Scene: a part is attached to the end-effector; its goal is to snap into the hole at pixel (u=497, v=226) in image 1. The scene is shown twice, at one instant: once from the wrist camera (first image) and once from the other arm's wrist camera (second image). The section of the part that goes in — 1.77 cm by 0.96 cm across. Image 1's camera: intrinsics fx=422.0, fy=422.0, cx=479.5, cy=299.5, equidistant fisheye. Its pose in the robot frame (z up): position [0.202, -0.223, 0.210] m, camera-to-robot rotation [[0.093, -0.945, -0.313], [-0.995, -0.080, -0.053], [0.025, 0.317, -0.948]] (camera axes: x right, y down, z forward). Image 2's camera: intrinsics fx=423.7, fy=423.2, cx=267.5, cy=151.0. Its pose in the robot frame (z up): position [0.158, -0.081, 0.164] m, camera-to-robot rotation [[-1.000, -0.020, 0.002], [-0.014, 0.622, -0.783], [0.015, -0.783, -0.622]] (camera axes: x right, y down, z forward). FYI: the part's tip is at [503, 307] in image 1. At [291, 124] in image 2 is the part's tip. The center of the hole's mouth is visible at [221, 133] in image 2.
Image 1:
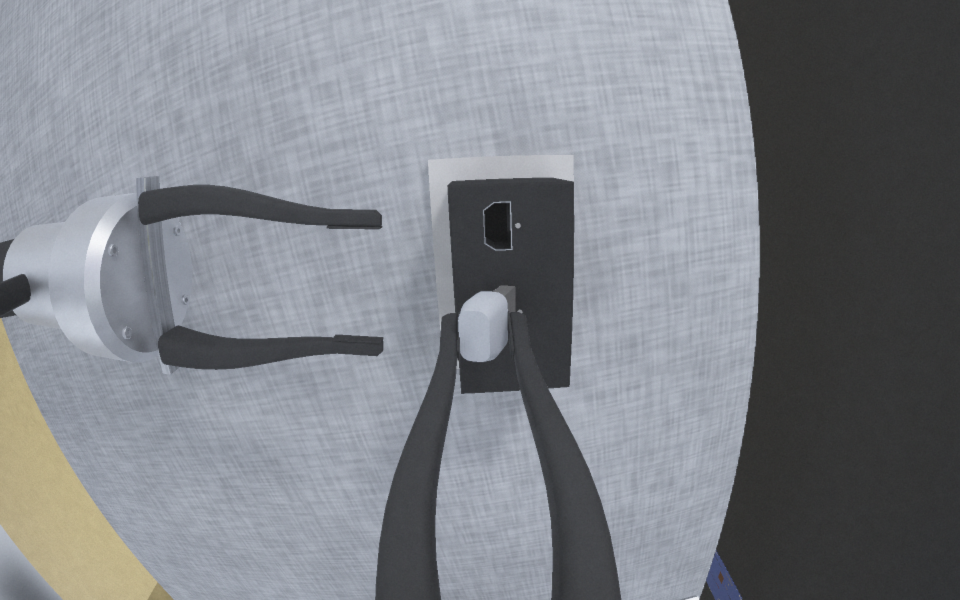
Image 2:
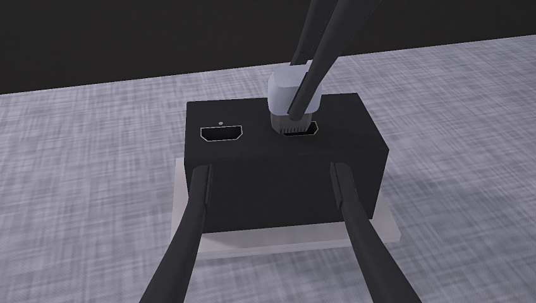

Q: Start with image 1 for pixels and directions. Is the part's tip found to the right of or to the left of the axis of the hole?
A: Right
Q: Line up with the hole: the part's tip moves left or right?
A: Left
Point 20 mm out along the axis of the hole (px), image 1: [501, 235]
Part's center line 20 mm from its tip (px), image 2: [293, 97]
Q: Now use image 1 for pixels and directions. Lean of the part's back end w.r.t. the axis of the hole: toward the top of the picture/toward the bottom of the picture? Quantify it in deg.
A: 2 degrees up
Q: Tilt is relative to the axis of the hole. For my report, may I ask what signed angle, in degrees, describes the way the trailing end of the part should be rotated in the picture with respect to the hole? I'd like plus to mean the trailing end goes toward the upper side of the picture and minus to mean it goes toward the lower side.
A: -2°
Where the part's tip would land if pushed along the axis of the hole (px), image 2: [290, 127]
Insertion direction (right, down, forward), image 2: [-0.01, 0.78, 0.62]
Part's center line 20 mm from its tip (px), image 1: [487, 323]
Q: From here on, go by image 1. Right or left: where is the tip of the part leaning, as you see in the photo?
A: right
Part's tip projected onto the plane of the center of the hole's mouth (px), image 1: [503, 305]
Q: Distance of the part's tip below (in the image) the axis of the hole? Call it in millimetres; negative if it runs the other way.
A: 31.7
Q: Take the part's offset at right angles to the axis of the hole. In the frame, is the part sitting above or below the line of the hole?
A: Below
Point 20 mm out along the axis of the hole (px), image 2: [219, 95]
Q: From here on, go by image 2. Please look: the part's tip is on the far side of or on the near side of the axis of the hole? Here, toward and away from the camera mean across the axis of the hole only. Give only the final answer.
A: Far side
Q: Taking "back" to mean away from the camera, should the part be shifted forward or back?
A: forward
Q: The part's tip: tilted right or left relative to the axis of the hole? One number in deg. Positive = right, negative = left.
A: 1
